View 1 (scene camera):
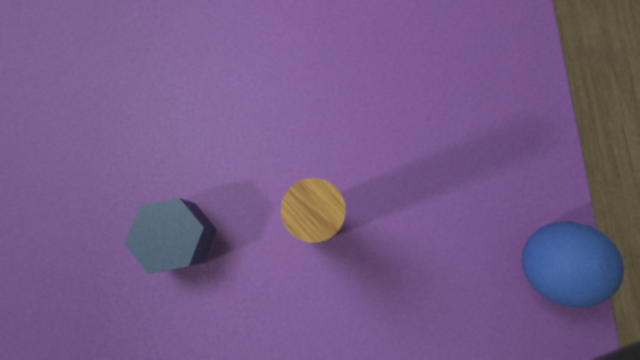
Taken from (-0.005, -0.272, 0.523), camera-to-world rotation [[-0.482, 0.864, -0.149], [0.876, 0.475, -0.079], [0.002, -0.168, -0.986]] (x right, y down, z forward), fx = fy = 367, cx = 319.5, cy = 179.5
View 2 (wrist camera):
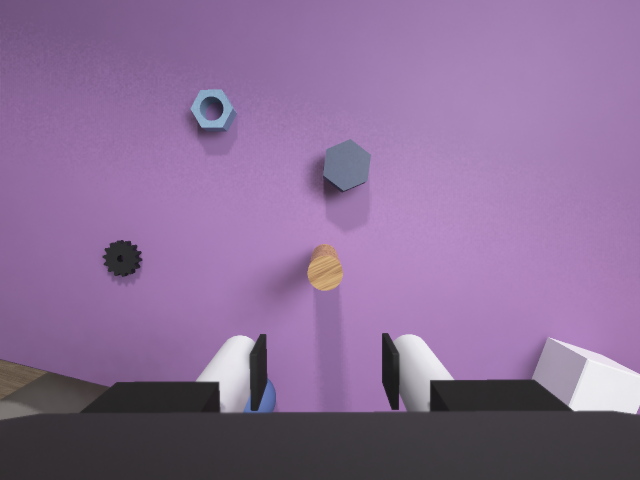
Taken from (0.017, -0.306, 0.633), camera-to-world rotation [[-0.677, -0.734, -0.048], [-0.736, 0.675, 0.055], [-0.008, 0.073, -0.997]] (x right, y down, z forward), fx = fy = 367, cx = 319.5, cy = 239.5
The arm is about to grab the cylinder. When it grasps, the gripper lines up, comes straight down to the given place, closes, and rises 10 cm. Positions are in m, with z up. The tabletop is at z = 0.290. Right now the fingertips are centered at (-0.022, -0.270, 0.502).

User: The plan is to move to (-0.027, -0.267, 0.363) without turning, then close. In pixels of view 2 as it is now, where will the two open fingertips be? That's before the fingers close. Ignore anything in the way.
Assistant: (296, 292) and (352, 292)

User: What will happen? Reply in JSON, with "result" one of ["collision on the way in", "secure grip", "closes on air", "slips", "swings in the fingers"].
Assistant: {"result": "slips"}

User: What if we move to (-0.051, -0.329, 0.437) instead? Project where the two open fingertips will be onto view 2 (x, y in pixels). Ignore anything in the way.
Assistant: (401, 277) and (480, 276)

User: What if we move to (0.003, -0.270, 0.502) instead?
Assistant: (219, 308) and (335, 307)

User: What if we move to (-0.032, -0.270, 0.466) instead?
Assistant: (293, 343) and (383, 342)

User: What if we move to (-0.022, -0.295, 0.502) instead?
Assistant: (317, 312) and (433, 311)

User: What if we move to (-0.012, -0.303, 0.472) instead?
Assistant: (315, 266) and (410, 265)

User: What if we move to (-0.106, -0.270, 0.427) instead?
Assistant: (385, 411) and (457, 410)

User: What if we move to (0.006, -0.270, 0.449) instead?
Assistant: (245, 277) and (328, 276)

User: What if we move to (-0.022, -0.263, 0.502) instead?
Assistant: (252, 371) and (366, 370)
